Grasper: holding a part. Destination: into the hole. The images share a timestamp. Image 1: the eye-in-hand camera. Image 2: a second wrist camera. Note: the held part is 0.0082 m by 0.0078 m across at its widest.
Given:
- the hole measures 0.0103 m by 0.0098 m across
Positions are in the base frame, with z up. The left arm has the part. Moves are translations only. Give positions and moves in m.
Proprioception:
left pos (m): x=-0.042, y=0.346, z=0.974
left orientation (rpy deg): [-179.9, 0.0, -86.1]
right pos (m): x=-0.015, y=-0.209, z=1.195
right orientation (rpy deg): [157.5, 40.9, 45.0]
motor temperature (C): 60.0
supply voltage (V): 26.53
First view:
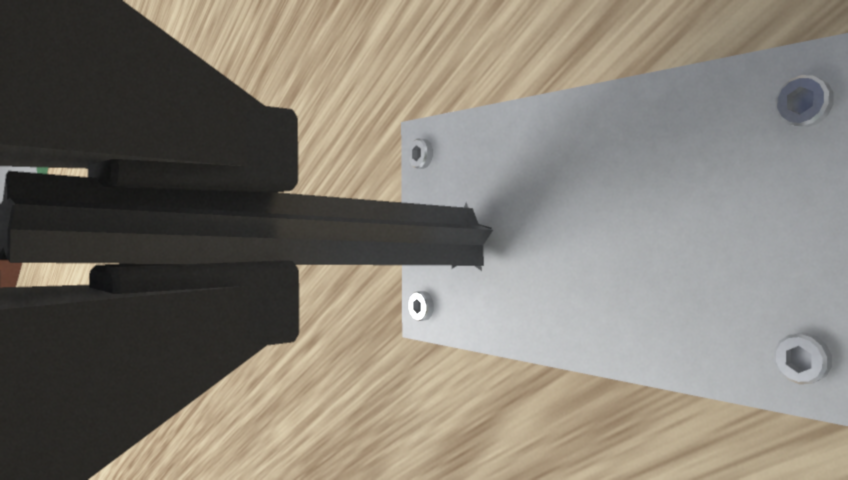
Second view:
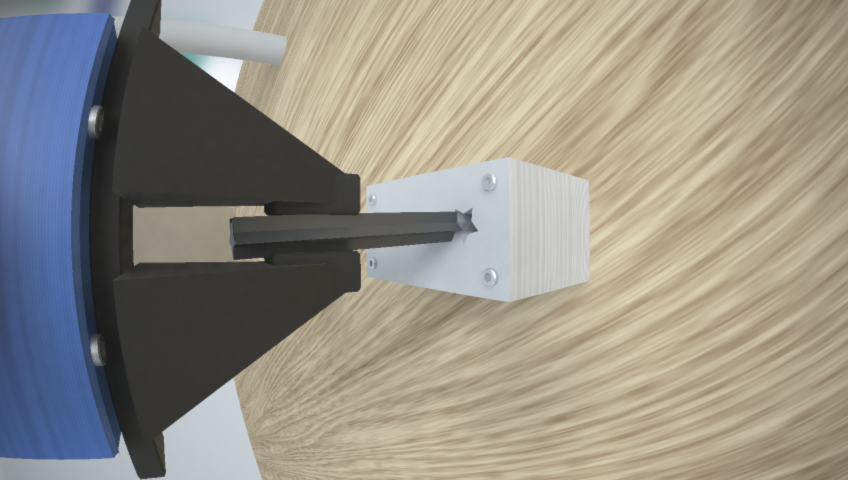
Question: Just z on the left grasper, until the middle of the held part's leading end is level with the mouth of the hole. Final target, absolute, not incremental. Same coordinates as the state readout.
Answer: x=-0.042, y=0.346, z=0.972

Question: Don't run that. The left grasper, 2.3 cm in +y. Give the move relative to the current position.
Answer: x=0.000, y=0.023, z=0.000
